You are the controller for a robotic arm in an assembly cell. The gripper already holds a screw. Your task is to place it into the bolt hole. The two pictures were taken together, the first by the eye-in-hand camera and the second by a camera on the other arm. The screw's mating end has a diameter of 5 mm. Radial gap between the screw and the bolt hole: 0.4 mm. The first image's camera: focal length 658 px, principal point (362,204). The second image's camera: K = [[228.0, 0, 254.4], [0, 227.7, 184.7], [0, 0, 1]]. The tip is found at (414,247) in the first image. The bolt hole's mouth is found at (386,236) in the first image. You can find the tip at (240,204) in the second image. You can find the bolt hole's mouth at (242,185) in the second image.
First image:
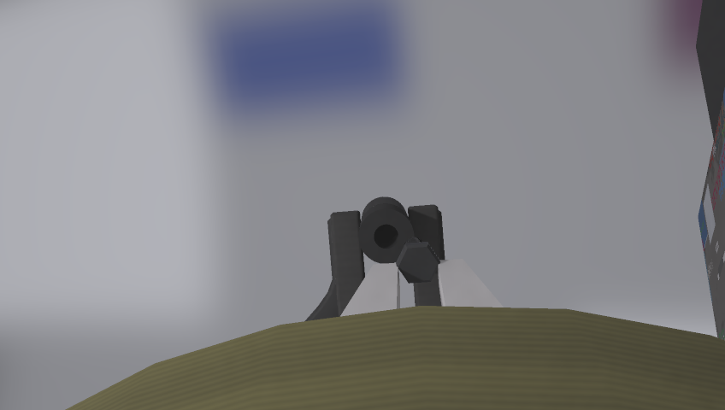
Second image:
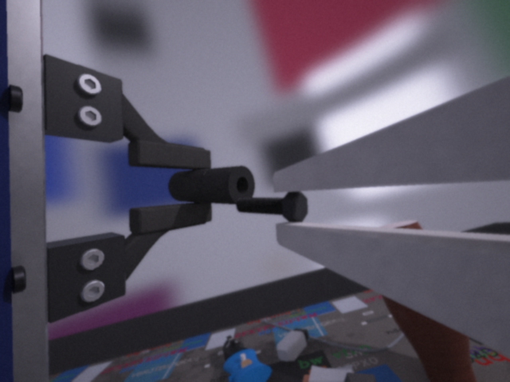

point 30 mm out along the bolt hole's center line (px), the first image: (388,259)
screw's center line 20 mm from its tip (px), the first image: (418,262)
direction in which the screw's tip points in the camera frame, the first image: [0.04, -0.10, 0.99]
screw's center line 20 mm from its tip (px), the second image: (296,206)
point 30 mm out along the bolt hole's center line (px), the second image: (331,183)
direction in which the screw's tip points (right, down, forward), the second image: [-0.78, 0.03, 0.63]
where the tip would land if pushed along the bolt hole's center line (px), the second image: (237,204)
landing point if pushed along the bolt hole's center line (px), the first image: (413,246)
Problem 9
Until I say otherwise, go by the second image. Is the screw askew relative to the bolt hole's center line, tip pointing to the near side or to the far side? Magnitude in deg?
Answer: 0 degrees
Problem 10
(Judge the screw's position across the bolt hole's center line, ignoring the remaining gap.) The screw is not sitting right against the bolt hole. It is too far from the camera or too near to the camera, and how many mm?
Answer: Too near to the camera, by 2.4 mm.
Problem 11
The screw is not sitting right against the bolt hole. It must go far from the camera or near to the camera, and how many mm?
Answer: Far from the camera, by 2.4 mm.
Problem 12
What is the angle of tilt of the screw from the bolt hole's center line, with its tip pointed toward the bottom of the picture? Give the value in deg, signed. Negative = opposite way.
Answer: 1
